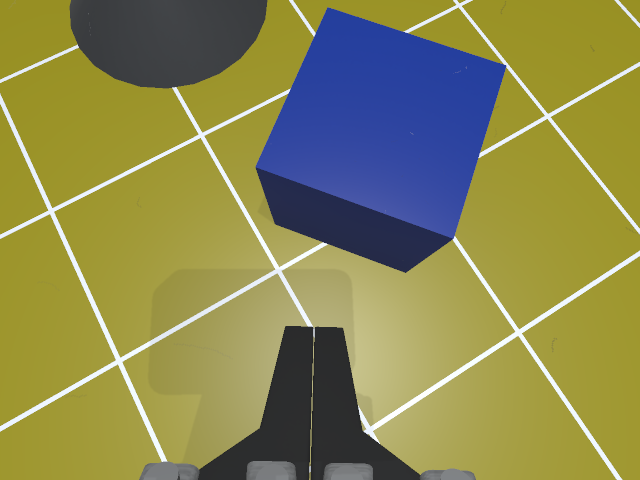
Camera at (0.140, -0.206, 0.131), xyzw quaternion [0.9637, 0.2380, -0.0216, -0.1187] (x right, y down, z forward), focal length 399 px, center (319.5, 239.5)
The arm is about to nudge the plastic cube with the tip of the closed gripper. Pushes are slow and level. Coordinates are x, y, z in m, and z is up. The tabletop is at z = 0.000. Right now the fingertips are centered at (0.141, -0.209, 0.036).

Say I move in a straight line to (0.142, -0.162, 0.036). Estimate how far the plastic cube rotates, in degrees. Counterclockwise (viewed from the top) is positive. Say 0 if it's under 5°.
22

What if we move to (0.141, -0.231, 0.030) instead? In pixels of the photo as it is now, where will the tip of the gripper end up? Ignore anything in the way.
(269, 438)
